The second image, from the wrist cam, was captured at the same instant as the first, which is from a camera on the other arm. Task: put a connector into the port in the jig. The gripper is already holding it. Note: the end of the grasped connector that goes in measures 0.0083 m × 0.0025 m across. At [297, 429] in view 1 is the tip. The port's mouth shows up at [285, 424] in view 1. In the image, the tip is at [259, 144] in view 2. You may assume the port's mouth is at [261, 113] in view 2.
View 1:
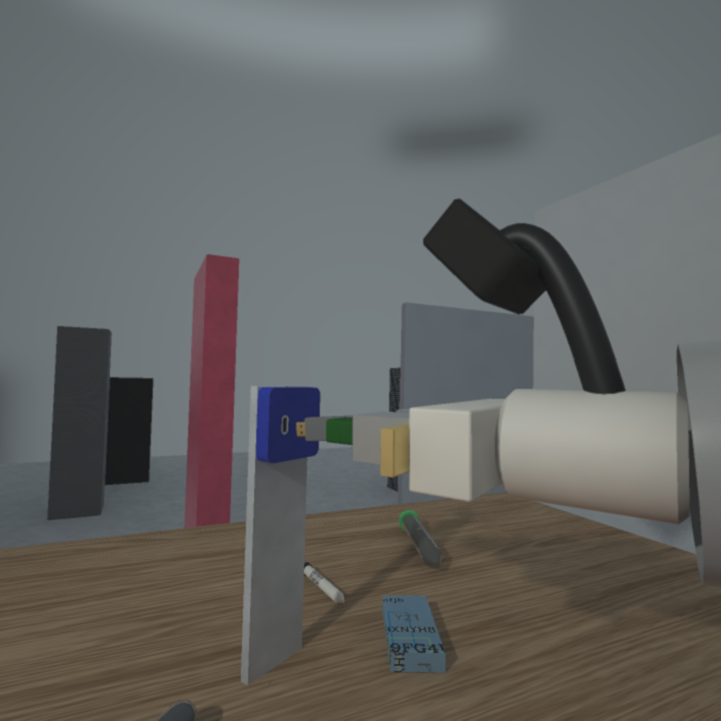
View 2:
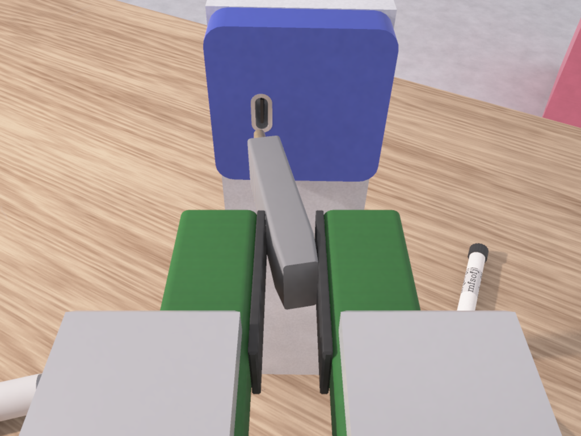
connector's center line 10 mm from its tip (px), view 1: [313, 428]
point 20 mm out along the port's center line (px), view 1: [311, 427]
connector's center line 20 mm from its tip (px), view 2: [274, 195]
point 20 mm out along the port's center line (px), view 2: [257, 165]
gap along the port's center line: 10.1 mm
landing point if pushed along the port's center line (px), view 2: [261, 119]
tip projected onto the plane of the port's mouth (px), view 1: [285, 427]

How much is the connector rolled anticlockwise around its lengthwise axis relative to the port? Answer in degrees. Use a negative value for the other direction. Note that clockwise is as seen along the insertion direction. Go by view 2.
+1

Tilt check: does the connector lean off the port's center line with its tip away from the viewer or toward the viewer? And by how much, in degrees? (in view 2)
7° away

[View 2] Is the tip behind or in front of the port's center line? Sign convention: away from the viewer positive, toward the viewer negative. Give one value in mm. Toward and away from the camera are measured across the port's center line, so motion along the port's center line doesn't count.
+1.7

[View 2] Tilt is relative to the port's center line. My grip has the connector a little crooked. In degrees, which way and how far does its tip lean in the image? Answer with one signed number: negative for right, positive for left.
11°

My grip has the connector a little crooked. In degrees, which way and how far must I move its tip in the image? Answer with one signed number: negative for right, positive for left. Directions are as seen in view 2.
-11°
